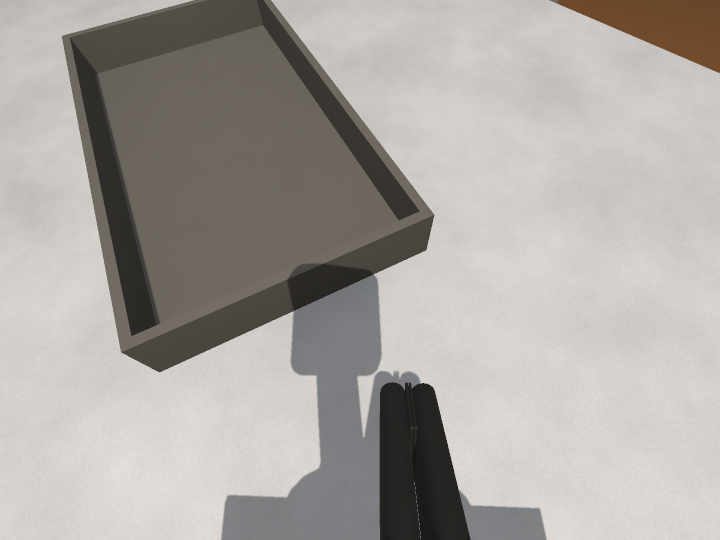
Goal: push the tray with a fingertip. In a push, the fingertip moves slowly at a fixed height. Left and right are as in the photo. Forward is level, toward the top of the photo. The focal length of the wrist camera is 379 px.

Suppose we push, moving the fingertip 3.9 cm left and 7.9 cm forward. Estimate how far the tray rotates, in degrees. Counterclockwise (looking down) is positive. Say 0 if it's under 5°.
0

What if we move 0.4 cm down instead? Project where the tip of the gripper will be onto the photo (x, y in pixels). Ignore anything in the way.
(405, 413)

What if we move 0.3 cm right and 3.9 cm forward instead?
(409, 298)

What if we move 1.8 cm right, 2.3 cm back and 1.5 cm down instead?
(465, 496)

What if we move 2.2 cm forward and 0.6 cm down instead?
(401, 348)

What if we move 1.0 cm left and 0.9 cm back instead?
(374, 444)
